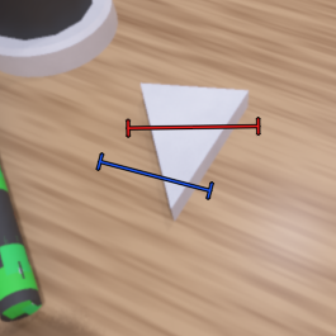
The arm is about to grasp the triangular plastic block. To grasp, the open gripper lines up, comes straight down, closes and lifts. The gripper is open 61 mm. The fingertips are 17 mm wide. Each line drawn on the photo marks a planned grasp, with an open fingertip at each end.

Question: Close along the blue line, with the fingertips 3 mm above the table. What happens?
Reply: It's held firmly, and lifts cleanly.
